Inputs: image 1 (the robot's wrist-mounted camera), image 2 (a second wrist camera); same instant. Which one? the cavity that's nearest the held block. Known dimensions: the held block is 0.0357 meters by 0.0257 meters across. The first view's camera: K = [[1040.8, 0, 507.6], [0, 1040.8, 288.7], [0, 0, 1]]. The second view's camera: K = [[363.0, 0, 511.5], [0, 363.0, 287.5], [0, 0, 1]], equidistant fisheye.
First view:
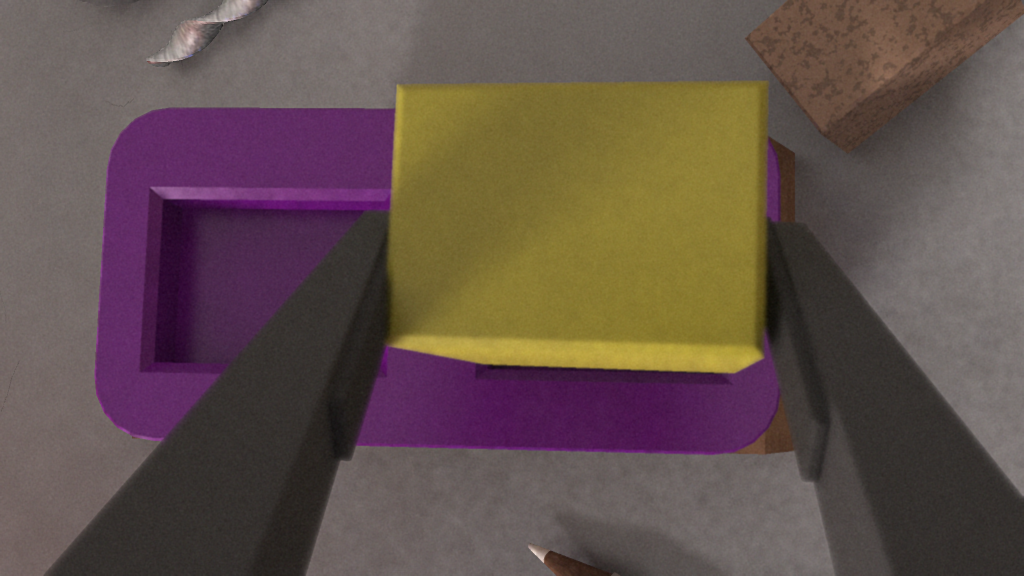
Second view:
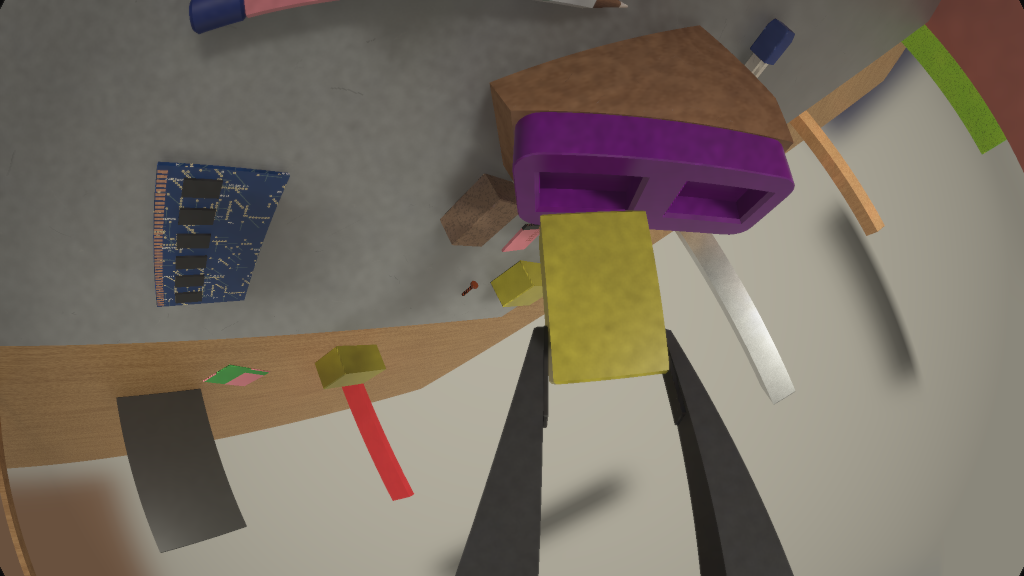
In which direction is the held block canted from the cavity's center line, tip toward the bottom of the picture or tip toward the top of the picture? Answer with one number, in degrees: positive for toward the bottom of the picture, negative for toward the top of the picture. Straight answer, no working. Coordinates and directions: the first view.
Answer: 1
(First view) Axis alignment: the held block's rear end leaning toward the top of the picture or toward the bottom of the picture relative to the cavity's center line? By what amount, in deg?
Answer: 1 degree up
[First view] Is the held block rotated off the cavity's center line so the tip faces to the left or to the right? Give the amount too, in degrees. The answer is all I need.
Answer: 6 degrees right
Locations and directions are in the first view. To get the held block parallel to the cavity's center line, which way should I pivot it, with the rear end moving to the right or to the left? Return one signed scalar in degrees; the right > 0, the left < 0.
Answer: 6
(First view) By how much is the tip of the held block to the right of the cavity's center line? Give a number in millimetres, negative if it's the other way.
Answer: 0.3
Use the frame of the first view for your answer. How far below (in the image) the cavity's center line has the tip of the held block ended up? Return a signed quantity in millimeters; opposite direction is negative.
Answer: 0.4
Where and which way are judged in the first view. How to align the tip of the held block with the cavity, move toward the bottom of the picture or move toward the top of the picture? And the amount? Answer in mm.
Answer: 0.4 mm up
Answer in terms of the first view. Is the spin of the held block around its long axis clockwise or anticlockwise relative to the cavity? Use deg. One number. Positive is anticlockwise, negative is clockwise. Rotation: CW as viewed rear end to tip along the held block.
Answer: -1
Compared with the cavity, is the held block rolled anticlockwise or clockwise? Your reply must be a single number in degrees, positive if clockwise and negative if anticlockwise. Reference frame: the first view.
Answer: 1
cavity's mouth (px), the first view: (604, 285)
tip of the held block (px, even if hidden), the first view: (609, 279)
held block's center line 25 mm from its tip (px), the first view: (596, 255)
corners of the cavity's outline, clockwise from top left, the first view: (490, 200), (723, 202), (722, 373), (486, 368)
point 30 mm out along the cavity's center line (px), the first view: (611, 262)
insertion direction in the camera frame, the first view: [0.06, 0.10, 0.99]
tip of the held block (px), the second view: (588, 226)
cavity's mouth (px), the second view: (588, 195)
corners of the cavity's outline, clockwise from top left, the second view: (539, 174), (644, 179), (627, 213), (539, 210)
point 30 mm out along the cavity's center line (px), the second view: (590, 271)
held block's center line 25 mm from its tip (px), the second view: (597, 294)
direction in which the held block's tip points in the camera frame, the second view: [-0.06, -0.97, 0.25]
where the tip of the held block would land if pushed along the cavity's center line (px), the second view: (587, 194)
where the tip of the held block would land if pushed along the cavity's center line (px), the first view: (606, 288)
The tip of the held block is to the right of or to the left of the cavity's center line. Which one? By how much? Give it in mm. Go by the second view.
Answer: 0.3 mm left
